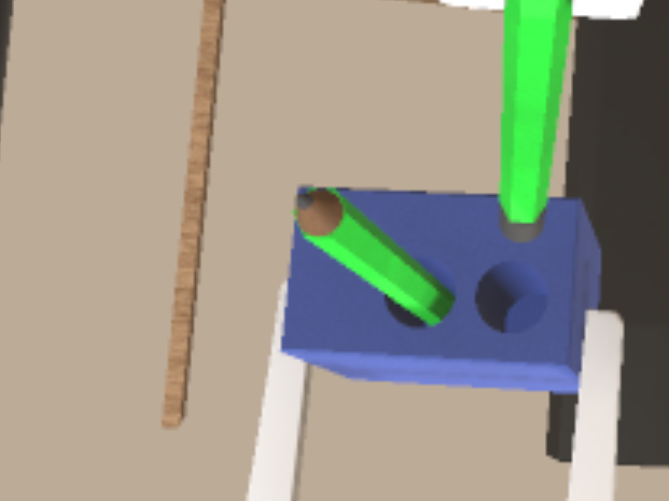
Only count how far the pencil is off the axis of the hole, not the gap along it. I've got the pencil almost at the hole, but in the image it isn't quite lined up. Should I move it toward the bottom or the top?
bottom
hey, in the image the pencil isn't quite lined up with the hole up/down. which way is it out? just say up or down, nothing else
up
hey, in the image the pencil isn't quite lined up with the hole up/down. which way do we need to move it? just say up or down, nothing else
down
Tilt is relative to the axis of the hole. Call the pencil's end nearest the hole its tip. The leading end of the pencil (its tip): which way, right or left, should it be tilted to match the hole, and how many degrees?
Right, 8°
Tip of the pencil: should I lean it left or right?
Right.
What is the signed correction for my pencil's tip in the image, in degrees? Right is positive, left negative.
8°
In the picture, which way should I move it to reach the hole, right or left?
left
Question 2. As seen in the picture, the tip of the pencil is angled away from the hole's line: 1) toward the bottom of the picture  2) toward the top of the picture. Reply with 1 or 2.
1
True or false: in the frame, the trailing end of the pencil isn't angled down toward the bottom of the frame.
True
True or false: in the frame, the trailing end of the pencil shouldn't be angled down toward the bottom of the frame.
False
